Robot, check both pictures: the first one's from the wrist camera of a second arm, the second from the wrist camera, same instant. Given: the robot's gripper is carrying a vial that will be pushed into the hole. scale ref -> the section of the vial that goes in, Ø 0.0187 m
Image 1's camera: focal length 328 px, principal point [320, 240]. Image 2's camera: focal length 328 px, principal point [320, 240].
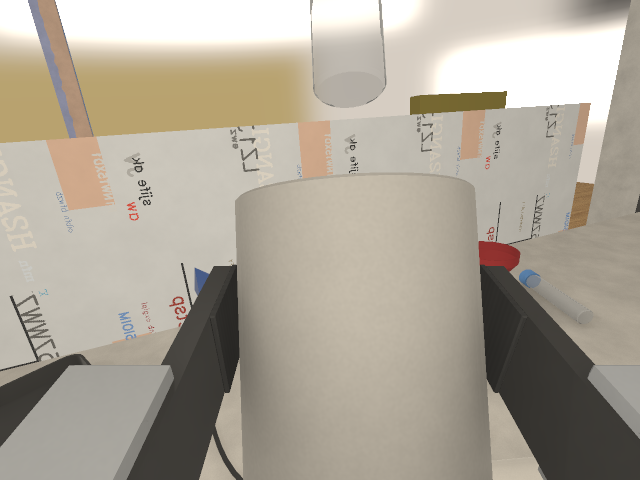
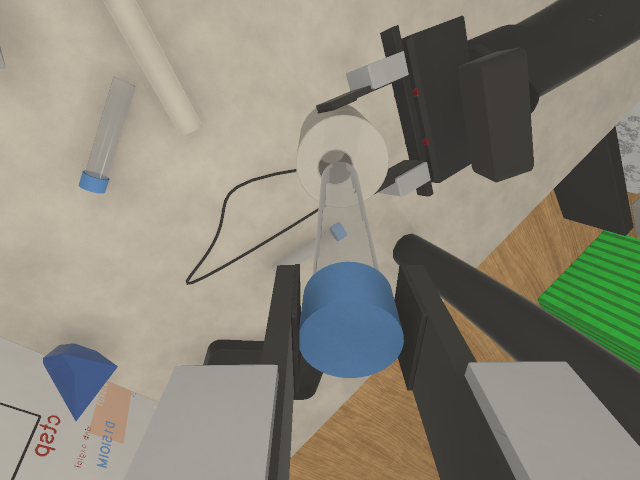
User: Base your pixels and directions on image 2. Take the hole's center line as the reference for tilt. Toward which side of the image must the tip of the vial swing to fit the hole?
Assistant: Left
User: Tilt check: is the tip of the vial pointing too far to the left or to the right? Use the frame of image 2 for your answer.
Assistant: right
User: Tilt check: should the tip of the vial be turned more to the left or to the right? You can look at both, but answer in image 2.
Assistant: left
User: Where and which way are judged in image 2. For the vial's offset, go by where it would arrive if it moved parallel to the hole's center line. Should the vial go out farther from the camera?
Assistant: Yes
